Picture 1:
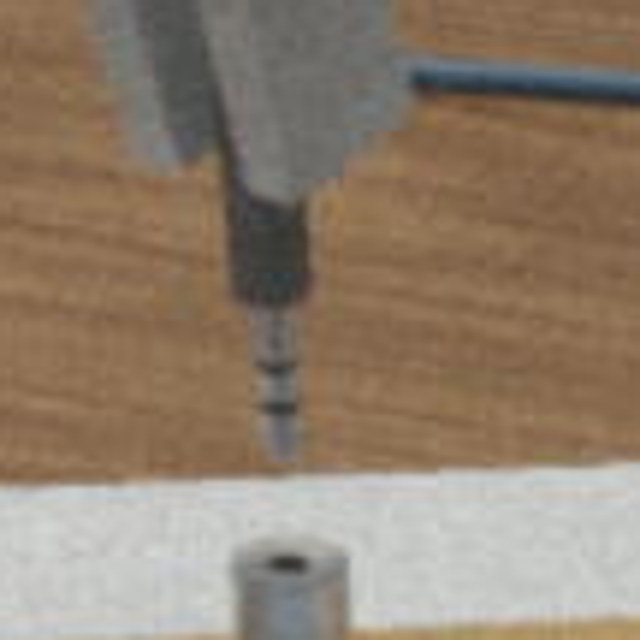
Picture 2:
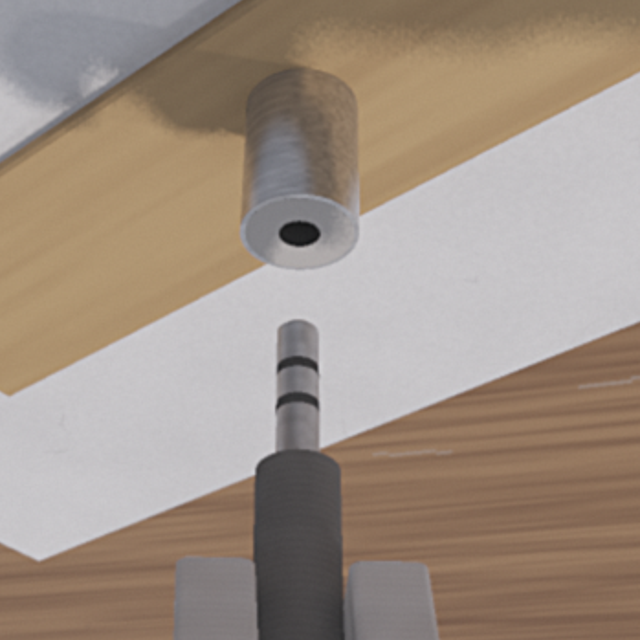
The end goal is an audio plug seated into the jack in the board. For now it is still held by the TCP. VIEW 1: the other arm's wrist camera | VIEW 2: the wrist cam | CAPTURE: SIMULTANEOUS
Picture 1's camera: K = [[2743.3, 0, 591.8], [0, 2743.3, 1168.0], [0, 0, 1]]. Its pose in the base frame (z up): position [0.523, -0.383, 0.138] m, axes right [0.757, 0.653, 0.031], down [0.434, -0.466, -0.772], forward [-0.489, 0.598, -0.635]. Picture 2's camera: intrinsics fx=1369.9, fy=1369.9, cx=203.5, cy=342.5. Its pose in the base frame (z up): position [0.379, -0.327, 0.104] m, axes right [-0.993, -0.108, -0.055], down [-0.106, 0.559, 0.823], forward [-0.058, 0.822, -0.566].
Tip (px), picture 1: (285, 453)
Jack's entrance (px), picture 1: (289, 563)
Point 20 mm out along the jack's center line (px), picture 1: (280, 339)
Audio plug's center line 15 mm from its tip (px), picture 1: (271, 280)
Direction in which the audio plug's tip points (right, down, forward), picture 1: [0.00, 0.76, 0.65]
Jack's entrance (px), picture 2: (299, 233)
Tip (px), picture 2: (297, 327)
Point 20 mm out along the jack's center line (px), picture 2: (295, 429)
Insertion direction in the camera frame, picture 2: [0.05, -0.82, 0.57]
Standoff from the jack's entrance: 10.1 mm
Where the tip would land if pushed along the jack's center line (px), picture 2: (299, 233)
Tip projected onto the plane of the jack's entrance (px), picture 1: (289, 563)
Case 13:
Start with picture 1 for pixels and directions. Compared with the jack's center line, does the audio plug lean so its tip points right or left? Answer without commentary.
Right
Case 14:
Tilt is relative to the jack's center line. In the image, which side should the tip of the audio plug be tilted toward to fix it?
Left
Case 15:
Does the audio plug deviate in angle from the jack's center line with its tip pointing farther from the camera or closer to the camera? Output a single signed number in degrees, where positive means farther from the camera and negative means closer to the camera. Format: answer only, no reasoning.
+1
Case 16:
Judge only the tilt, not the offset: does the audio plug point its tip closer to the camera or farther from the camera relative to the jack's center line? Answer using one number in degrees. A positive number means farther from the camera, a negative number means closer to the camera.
+1
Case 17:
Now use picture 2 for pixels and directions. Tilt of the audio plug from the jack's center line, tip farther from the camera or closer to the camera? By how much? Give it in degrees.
Farther, 2°
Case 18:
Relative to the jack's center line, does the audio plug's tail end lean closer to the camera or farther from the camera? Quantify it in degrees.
Closer, 2°
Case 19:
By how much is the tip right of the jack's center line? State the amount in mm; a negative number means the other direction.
0.0
